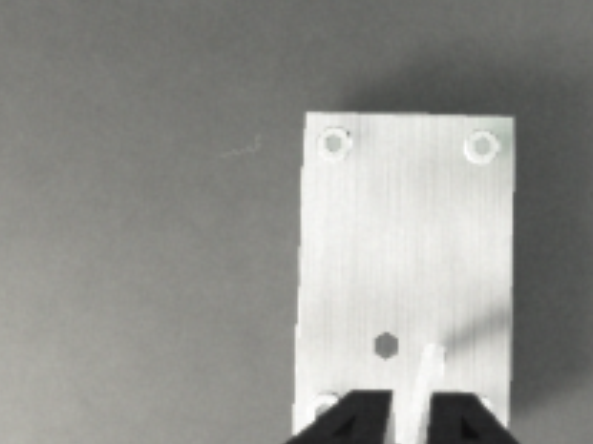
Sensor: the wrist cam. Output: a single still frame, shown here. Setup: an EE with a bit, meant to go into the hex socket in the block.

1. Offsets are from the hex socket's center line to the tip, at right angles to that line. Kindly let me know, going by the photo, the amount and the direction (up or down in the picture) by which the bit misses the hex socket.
Down, 1.1 mm
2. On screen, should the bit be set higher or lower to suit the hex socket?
higher
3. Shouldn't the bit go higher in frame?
Yes
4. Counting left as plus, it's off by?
-8.2 mm
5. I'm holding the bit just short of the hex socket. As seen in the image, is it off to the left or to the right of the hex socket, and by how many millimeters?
To the right, 8.2 mm
